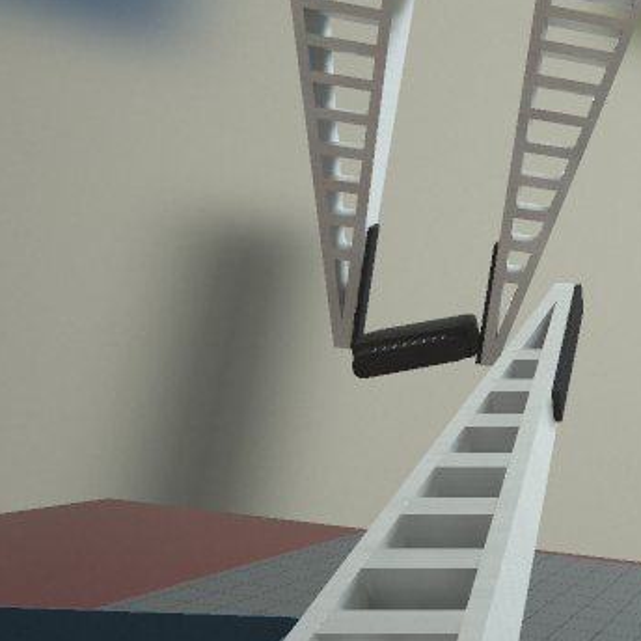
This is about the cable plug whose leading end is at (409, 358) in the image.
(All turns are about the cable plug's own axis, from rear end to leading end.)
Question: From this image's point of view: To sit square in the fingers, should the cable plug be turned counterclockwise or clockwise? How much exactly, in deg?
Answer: 18.4 degrees clockwise
